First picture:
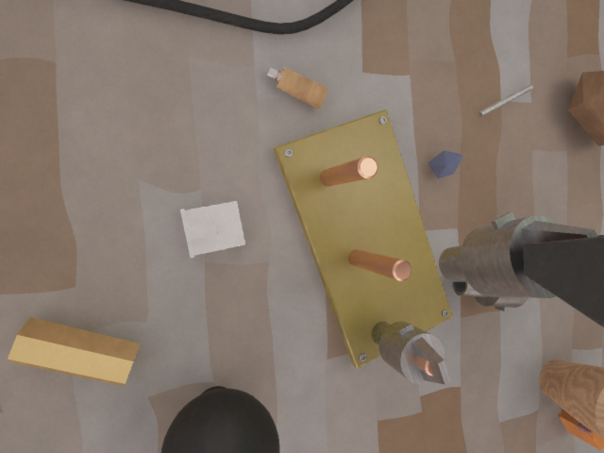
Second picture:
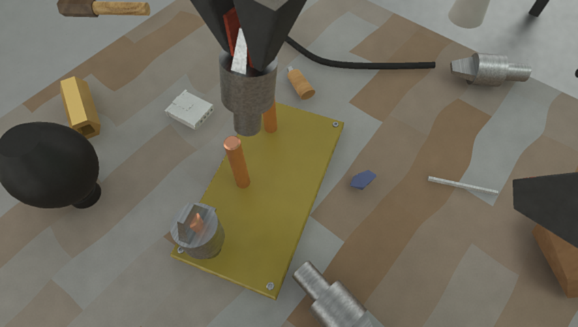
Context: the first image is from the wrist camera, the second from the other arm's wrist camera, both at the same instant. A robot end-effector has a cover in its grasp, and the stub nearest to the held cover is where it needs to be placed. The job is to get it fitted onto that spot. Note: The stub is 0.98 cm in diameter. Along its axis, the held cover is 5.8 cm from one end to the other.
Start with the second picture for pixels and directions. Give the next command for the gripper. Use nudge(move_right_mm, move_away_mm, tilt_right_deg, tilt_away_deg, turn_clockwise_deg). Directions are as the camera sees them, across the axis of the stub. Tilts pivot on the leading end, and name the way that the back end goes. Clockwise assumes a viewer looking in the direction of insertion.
nudge(-10.1, 6.6, -9, -6, 0)
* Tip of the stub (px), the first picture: (403, 270)
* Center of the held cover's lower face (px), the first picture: (453, 264)
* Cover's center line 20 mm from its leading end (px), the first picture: (489, 261)
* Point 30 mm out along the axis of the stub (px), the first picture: (446, 282)
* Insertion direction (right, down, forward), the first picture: [-0.28, -0.03, 0.96]
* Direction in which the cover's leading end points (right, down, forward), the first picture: [-0.27, 0.16, 0.95]
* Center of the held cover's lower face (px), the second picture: (247, 126)
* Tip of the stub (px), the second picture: (231, 141)
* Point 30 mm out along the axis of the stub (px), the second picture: (222, 108)
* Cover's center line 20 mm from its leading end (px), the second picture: (247, 97)
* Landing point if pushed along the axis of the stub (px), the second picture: (251, 147)
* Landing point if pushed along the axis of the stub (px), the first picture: (424, 258)
